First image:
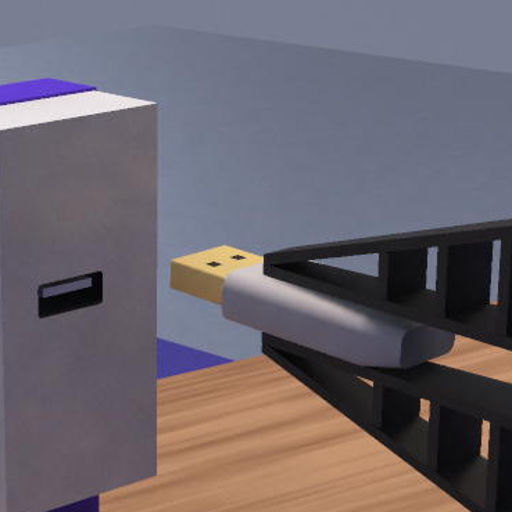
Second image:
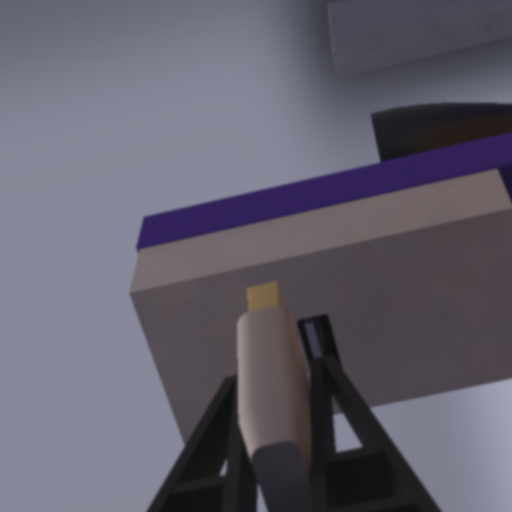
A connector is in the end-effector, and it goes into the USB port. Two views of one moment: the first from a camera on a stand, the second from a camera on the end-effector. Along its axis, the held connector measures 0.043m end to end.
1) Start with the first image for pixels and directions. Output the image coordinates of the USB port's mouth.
(70, 294)

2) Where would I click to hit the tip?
(197, 266)

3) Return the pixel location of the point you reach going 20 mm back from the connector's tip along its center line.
(299, 299)

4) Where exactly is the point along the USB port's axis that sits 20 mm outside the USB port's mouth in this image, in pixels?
(160, 322)

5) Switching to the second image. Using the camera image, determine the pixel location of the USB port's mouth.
(320, 349)

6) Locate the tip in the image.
(272, 319)

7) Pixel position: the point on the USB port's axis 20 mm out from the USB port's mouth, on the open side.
(324, 422)

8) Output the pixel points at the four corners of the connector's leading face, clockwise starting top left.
(247, 287), (277, 279), (297, 350), (268, 357)

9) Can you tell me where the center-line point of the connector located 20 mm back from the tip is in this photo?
(277, 387)

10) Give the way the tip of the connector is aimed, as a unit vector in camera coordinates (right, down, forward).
[-0.04, -0.41, 0.91]

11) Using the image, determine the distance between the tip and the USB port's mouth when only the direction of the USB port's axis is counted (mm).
12.3

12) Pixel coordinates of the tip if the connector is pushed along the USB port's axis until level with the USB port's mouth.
(273, 279)

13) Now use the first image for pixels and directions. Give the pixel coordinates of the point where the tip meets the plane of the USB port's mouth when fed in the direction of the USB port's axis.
(142, 250)

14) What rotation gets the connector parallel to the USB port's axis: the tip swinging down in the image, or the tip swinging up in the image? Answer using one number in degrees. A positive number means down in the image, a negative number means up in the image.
+2

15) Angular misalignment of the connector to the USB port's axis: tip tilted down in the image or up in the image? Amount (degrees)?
2° up

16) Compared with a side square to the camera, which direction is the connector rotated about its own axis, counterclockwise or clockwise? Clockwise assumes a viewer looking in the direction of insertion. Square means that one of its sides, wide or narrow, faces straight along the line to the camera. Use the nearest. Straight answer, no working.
Counterclockwise

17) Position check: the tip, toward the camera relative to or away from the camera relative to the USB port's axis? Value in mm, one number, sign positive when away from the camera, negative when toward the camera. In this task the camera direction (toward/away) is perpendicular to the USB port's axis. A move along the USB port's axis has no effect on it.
+11.7

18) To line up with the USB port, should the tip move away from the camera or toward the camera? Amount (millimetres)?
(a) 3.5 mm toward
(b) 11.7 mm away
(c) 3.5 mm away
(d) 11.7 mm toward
d

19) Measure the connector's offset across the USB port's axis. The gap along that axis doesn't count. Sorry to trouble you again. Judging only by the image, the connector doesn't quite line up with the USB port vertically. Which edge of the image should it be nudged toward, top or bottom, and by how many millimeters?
Bottom, 9.5 mm

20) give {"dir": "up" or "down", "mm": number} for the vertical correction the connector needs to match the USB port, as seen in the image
{"dir": "down", "mm": 9.5}

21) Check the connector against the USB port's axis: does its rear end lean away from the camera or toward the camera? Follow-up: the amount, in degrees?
5° away

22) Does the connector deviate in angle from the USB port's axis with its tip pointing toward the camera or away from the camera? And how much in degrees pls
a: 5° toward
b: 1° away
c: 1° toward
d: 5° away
a

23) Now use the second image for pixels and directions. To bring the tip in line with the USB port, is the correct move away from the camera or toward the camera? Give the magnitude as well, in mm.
13.2 mm away

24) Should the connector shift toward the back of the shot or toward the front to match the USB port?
Toward the back
